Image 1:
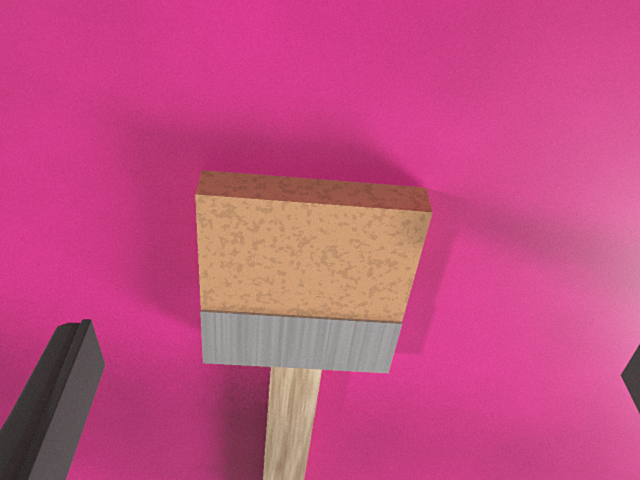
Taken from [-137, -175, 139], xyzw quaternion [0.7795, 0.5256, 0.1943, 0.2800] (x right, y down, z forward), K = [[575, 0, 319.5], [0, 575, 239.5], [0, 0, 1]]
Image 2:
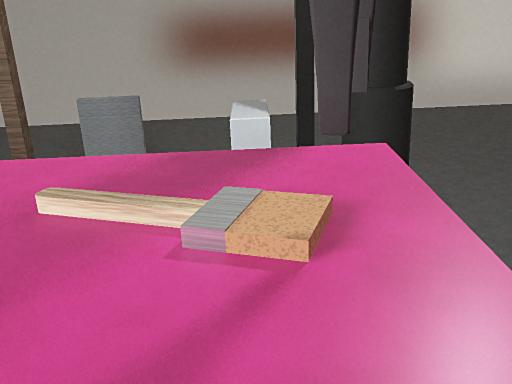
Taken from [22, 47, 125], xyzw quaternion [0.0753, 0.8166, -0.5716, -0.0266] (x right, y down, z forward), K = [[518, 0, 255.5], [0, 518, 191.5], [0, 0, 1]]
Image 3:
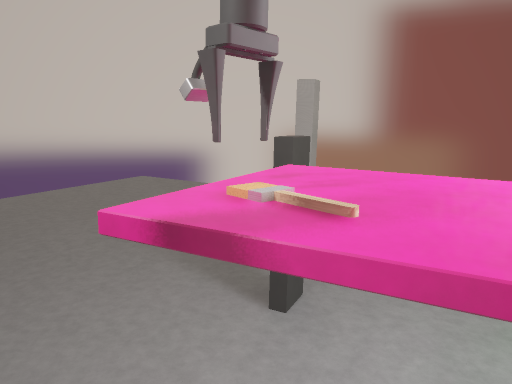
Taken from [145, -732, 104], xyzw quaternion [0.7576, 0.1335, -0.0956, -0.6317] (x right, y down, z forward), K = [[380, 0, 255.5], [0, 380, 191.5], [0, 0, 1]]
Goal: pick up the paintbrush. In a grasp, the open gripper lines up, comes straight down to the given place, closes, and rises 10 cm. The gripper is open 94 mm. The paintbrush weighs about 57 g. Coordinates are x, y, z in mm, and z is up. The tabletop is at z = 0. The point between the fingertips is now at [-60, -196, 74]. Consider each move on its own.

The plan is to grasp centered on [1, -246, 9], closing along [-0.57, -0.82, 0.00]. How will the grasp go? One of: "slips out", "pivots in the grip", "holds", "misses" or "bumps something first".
holds

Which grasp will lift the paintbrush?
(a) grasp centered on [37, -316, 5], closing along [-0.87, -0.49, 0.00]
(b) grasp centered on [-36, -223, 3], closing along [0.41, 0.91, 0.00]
(b)

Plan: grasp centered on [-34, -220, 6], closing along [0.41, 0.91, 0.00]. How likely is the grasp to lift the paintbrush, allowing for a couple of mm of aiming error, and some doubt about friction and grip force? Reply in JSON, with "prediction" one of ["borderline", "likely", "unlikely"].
{"prediction": "likely"}

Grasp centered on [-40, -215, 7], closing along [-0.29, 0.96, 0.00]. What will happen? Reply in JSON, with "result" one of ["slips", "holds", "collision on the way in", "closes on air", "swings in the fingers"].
{"result": "collision on the way in"}

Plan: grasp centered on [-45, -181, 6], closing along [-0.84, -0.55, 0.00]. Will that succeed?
No
